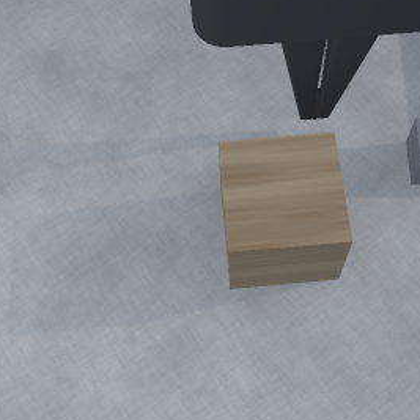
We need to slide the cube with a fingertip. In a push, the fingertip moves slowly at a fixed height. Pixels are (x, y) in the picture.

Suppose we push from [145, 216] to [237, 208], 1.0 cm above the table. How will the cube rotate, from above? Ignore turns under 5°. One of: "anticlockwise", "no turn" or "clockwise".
clockwise
